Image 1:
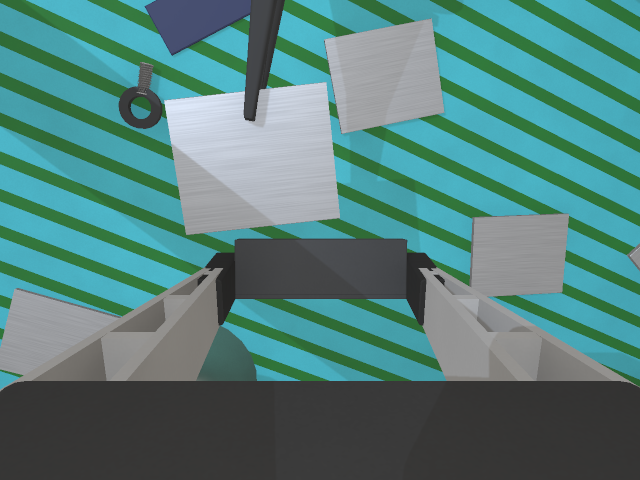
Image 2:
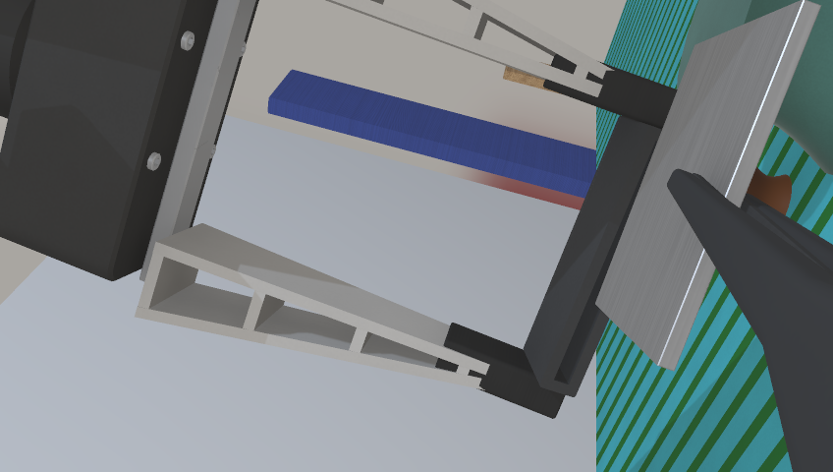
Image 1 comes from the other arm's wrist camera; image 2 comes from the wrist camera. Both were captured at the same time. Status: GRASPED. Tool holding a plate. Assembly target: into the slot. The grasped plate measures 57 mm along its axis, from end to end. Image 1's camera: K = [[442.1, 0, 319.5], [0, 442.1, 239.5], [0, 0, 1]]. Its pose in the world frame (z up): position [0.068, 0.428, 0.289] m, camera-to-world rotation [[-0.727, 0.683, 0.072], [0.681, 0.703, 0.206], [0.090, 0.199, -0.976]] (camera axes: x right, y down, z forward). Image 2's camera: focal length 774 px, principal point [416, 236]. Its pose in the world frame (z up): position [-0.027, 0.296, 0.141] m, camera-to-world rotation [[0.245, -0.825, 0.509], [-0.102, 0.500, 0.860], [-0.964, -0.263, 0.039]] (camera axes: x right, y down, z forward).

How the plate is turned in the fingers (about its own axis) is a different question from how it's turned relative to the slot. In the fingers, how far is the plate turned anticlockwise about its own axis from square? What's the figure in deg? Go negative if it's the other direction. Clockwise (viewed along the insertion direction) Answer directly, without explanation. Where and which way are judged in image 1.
0
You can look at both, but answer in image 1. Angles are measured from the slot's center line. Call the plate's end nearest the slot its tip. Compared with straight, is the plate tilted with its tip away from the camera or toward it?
It's tilted with its tip away from the camera.
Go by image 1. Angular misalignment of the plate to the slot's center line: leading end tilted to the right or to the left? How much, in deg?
7° right
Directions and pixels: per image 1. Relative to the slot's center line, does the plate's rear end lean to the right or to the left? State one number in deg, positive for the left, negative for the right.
7
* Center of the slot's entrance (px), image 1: [320, 239]
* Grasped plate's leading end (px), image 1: [263, 226]
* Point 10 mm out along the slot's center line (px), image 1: [320, 216]
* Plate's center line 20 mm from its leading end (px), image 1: [257, 180]
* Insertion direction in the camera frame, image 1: [0.00, 1.00, 0.06]
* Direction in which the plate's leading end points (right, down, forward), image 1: [0.11, 0.98, 0.17]
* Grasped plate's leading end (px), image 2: [649, 179]
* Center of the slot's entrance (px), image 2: [610, 267]
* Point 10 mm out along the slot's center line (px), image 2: [622, 278]
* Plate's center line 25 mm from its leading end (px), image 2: [681, 183]
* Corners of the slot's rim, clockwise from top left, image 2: [655, 140], [671, 146], [568, 384], [553, 380]
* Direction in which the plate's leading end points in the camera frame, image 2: [0.03, -0.11, 0.99]
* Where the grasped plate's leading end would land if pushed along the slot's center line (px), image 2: [642, 175]
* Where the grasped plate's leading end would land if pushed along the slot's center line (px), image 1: [263, 239]
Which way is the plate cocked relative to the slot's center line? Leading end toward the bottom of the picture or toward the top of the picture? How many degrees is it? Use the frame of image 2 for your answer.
8° down
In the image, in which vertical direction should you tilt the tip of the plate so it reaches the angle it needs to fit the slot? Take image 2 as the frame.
Up
